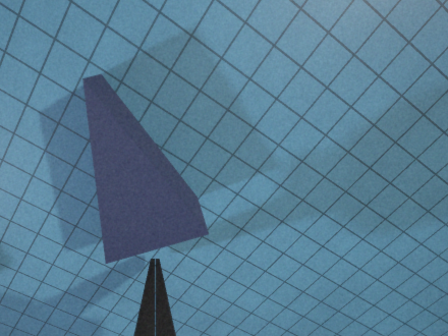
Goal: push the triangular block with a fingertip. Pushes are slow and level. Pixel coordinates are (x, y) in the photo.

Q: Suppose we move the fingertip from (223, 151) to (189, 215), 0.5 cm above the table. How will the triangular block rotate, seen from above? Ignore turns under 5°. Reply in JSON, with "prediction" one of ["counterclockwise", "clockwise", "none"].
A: {"prediction": "clockwise"}
